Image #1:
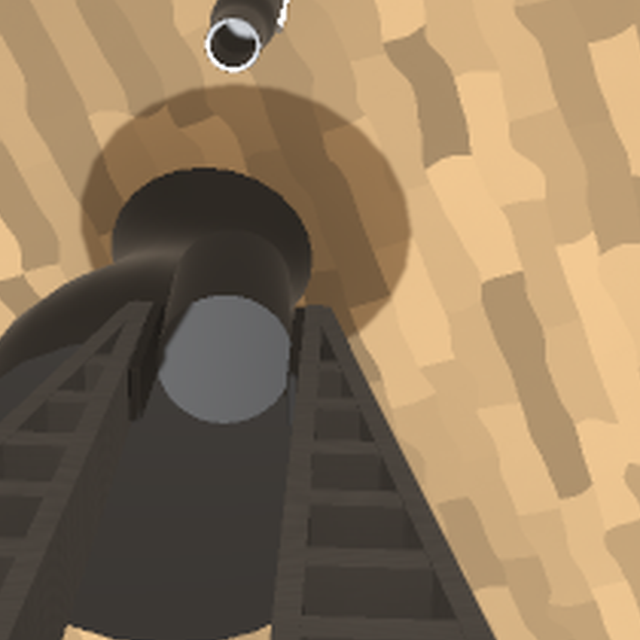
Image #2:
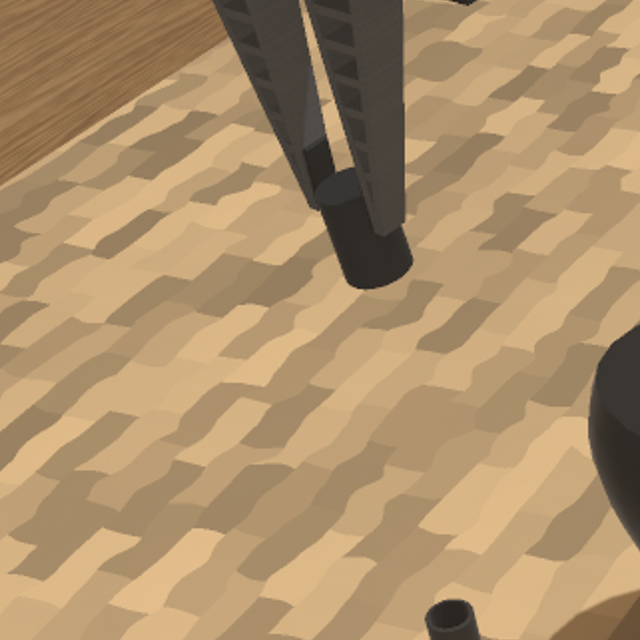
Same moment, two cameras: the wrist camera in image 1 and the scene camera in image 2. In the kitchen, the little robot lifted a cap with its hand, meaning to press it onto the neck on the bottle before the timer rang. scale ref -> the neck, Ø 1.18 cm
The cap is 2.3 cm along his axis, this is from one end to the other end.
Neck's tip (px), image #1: (233, 45)
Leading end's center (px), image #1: (232, 284)
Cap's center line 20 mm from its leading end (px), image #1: (225, 349)
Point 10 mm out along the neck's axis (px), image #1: (227, 57)
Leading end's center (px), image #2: (379, 269)
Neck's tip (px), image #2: (449, 614)
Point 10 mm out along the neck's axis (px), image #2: (441, 582)
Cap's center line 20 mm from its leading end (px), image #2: (352, 195)
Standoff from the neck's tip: 88.7 mm
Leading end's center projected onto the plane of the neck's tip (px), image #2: (455, 573)
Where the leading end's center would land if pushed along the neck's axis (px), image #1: (277, 98)
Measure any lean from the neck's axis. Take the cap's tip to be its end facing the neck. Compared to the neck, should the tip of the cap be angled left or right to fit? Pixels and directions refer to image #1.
Right.
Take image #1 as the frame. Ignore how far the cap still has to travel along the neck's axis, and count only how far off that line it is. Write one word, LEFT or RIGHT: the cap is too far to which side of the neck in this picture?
RIGHT
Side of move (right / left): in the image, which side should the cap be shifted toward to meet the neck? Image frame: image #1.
Left
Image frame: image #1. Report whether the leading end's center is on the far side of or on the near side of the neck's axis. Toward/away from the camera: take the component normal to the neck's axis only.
Far side
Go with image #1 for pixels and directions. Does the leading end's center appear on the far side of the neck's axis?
Yes
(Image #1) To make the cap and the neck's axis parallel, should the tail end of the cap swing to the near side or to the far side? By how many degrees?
Far side, 4 degrees
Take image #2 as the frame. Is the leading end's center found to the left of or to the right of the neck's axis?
Right
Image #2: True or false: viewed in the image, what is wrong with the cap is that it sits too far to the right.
True
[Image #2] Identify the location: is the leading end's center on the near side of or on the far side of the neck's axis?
Far side
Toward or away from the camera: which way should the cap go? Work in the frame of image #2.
Toward the camera
